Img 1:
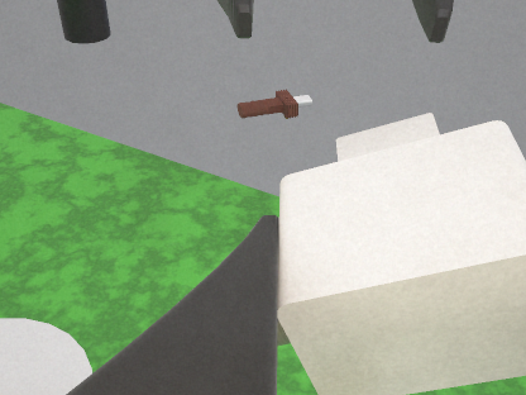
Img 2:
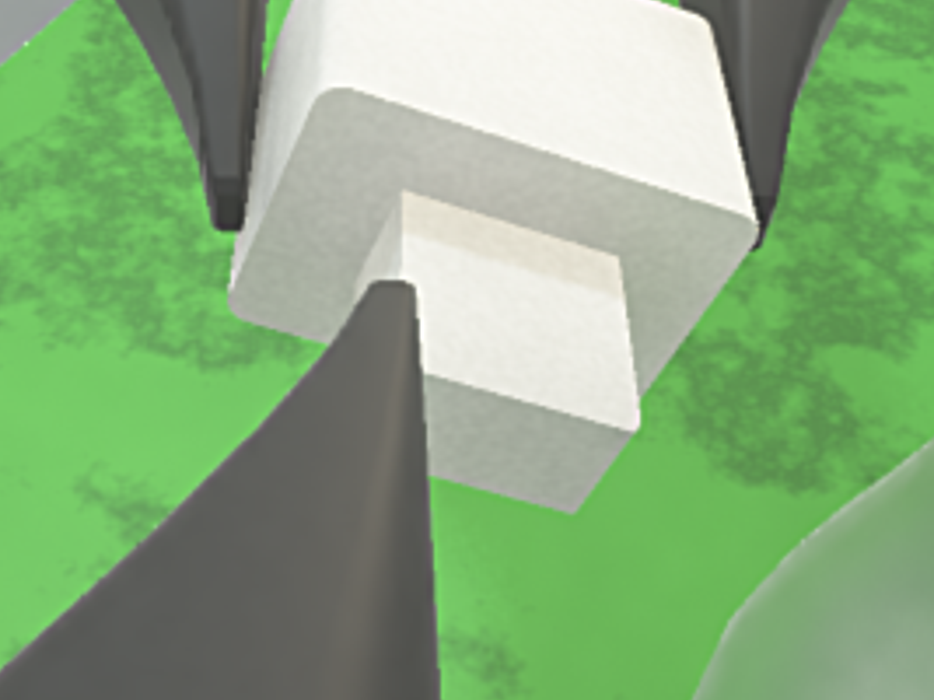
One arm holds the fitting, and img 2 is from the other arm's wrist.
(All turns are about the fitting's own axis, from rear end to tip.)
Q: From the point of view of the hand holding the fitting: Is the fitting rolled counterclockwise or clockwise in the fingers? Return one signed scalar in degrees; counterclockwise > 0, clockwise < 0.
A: 19
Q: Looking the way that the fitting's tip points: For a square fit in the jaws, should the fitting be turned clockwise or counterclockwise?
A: Clockwise
